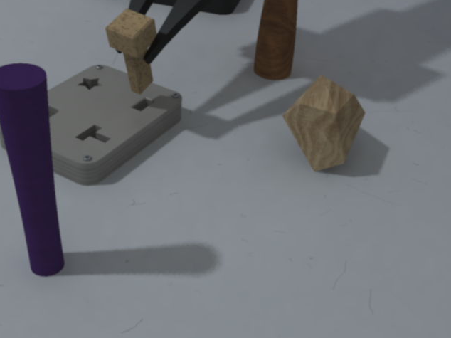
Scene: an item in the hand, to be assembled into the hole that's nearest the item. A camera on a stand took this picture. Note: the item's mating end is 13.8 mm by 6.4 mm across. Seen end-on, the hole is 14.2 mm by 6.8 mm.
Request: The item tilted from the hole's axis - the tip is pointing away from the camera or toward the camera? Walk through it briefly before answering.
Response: If it were straight, the item would be seen about 61° from end-on
It's seen about 46° from end-on
Its back end leans 61 - 46 = 15° toward the camera, so its tip points away from the camera
=> away
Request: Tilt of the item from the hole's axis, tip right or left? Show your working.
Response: Tip at (142, 86)
30 mm back along its center line: (134, 48)
If it were straight, that would be at (141, 40)
The difference has a component of 6.9 px left
At about 1.76 px/mm, that's 6.9 / 1.76 = 3.9 mm
Its back end leans asin(3.9 / 30) = 7° that way, so its tip points right
=> right
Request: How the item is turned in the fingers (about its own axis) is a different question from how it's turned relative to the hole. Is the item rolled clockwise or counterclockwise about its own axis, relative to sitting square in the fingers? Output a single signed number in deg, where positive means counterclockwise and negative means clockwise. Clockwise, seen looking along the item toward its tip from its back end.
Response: 0
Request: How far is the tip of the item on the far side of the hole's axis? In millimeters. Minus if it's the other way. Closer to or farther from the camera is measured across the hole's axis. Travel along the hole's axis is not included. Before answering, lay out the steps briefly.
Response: Tip at (142, 86), hole at (143, 103)
Gap along the axis ≈ 11.1 mm
Pushed straight in, it lands at (142, 102)
Its miss has a component of 2.0 px away from the camera
Scale that way ≈ 0.84 px/mm
Offset = 2.0 / 0.84 = 2.4 mm
=> +2.4
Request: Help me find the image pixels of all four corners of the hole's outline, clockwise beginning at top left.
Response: (131, 106), (145, 97), (154, 101), (140, 110)
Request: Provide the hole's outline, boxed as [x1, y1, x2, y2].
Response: [131, 97, 154, 110]
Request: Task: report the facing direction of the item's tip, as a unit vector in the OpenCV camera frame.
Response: [0.01, 0.58, 0.81]
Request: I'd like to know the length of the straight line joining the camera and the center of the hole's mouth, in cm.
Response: 39.6 cm
